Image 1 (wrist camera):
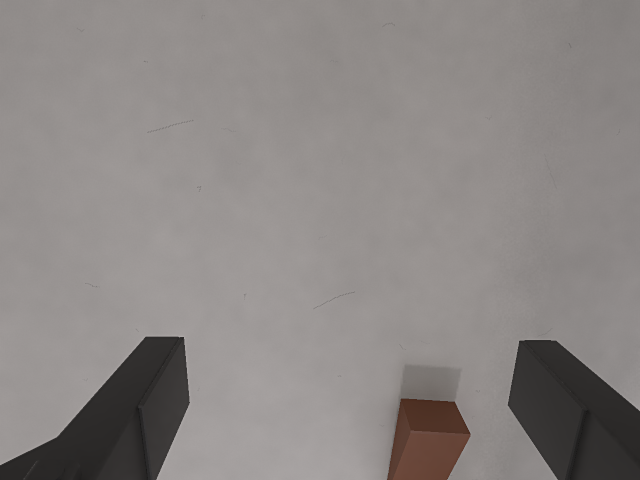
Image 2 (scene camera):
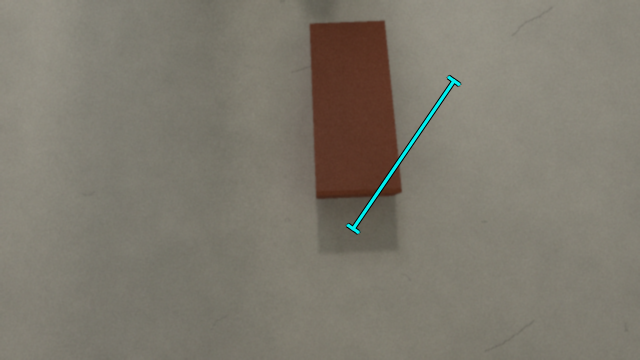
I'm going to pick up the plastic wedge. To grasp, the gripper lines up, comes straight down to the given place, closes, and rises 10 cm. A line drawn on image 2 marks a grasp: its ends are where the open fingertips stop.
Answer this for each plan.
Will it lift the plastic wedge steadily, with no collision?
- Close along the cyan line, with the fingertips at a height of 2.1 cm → No.
